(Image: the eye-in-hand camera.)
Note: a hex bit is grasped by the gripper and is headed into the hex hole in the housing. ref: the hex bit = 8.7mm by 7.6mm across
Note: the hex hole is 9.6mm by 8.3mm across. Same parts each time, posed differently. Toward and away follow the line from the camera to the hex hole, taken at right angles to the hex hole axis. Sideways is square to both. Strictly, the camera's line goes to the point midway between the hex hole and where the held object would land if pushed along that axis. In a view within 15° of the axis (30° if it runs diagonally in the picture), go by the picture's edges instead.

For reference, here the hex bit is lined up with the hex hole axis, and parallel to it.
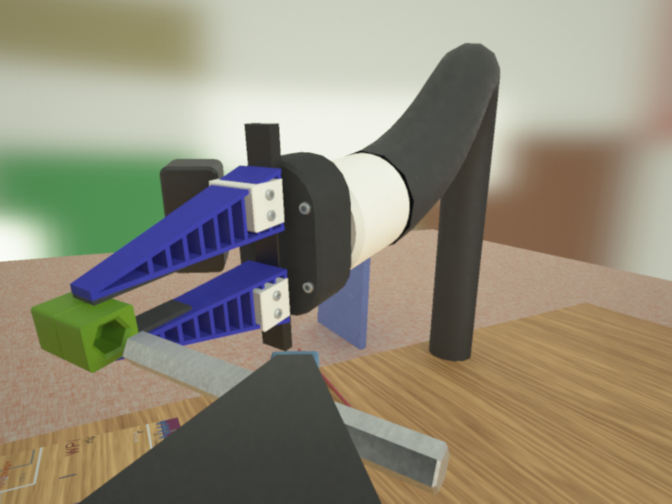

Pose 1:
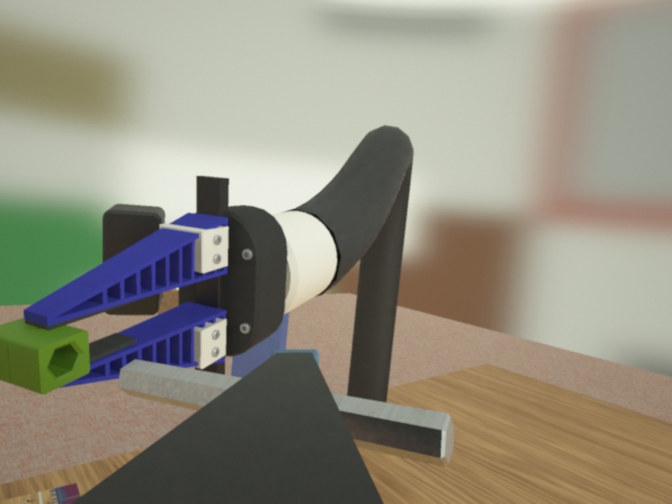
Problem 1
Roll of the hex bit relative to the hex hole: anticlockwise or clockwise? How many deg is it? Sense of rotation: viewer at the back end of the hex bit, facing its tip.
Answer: 10 deg anticlockwise

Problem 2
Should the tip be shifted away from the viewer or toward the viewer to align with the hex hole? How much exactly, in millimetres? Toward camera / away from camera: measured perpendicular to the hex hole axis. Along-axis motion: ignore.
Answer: 3.9 mm away

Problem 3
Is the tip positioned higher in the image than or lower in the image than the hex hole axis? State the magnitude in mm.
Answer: 0.9 mm higher

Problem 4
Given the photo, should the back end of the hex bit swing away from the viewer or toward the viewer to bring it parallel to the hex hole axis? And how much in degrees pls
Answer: 10 deg away
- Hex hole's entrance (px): (65, 361)
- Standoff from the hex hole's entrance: 26.0 mm

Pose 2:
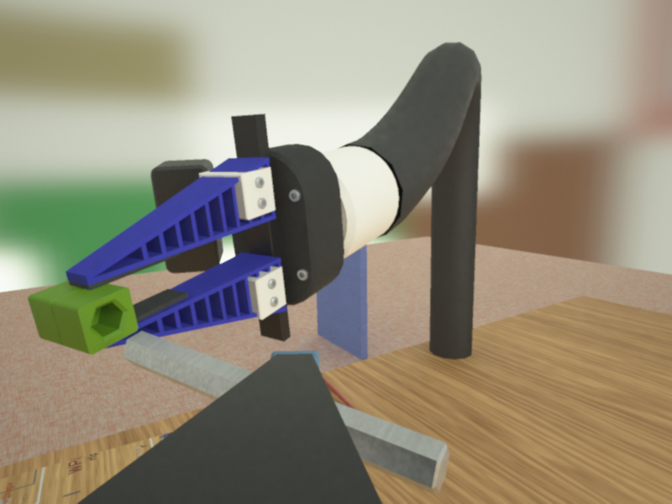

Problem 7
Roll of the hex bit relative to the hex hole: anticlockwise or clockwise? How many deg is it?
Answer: 3 deg anticlockwise

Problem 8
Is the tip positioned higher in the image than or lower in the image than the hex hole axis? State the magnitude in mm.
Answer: 4.8 mm lower
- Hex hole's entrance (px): (109, 320)
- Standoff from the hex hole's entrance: 12.1 mm

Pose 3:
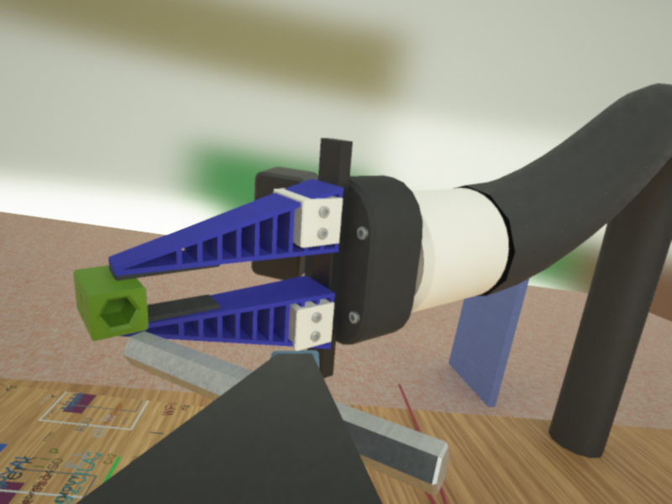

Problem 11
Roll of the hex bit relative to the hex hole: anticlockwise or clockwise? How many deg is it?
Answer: 1 deg clockwise

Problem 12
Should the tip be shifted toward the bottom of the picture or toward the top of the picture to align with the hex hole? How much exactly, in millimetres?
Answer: 2.2 mm up

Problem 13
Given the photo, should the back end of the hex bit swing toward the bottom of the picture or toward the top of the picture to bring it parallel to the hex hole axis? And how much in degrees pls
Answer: 1 deg down
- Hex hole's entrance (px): (119, 313)
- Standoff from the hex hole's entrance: 17.1 mm
